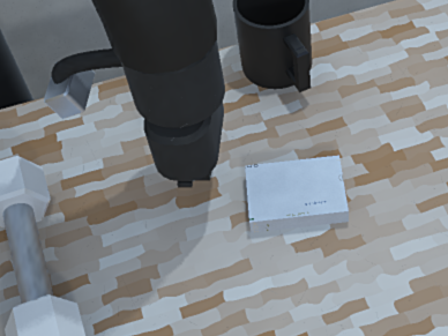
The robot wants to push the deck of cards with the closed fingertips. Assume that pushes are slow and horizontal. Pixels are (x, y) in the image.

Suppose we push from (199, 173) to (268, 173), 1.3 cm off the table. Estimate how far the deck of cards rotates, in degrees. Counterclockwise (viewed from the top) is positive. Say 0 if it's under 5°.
-15
